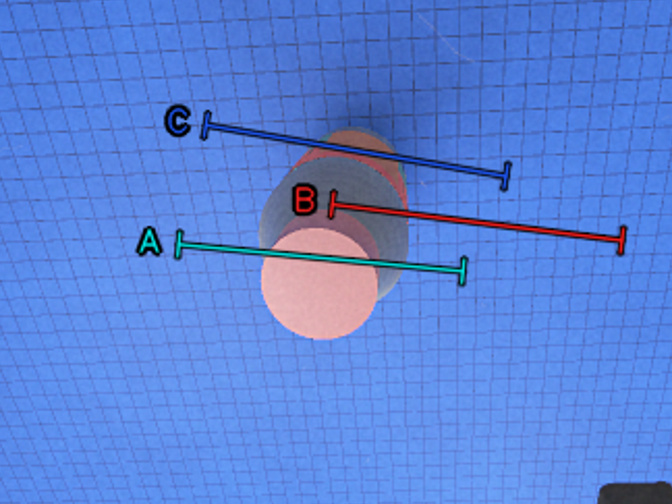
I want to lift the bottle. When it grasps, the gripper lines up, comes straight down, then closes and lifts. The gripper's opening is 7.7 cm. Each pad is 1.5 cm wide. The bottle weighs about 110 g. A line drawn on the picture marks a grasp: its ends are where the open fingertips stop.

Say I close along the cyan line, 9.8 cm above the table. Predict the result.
It's held firmly, and lifts cleanly.
